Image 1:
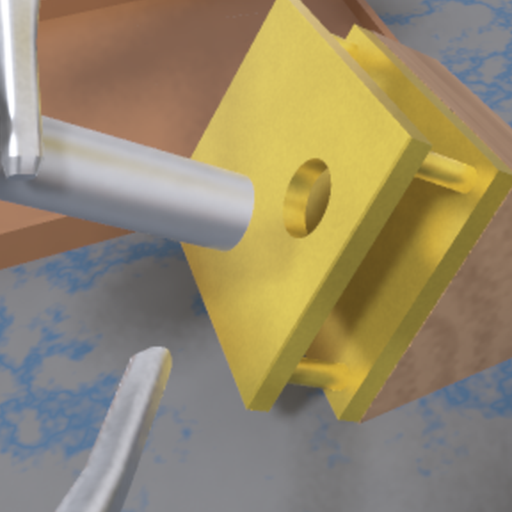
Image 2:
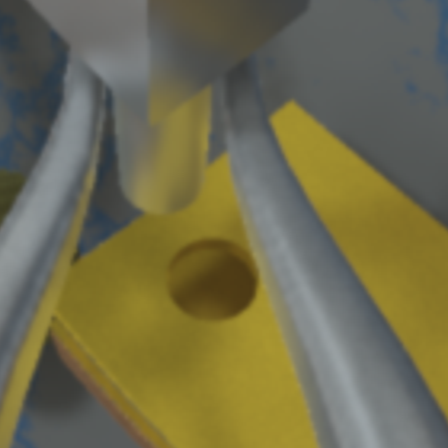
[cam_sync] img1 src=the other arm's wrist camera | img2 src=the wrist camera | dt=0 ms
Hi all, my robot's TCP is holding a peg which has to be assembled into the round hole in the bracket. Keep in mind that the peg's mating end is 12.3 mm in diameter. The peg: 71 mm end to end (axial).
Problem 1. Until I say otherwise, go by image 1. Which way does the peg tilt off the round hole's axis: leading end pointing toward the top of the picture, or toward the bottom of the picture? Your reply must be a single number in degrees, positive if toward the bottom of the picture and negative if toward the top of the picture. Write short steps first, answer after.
Leading end at [232, 212]
20 mm back along its center line: [111, 180]
If it were straight, that would be at [111, 180]
The difference has a component of 0.0 px toward the top of the picture
At about 7.1 px/mm, that's 0.0 / 7.1 = 0.0 mm
Its back end leans asin(0.0 / 20) = 0° that way
So: 0
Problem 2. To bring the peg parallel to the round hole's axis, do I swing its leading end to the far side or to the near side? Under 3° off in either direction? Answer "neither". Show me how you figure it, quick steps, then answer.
Leading end at [232, 212]
20 mm back along its center line: [111, 180]
If it were straight, that would be at [111, 180]
The difference has a component of 0.0 px to the near side
At about 2.49 px/mm, that's 0.0 / 2.49 = 0.0 mm
Its back end leans asin(0.0 / 20) = 0° that way
So: neither
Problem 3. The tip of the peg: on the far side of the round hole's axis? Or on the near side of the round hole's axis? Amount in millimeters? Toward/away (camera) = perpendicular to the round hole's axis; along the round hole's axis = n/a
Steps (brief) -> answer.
Image 1: leading end at [232, 212], round hole at [306, 197]
Image 2: leading end at [162, 176], round hole at [213, 279]
Let g be the gap along the axis, d the offset away from image 1's camera, and s the offset downward in image 1
s ≈ 5.6 mm
In image 1 it looks 10.3 mm out along the axis: 0.85 g + 0.53 d - 0.01 s = 10.3
In image 2 it looks -9.6 mm across the axis (right is positive): 0.97 d + 0.23 s = -9.6
Solving: g = 19.2 mm, d = -11.2 mm
So: near side, 11.2 mm
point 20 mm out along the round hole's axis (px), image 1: [208, 169]
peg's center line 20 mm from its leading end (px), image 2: [162, 108]
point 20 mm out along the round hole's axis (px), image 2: [220, 233]
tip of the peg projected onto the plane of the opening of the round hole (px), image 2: [161, 226]
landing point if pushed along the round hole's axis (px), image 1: [331, 238]
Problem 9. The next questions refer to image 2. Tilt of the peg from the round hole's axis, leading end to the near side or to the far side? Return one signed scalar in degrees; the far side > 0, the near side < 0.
0
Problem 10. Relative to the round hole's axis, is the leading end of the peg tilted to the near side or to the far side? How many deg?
0°
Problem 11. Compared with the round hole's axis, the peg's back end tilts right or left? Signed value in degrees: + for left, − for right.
0
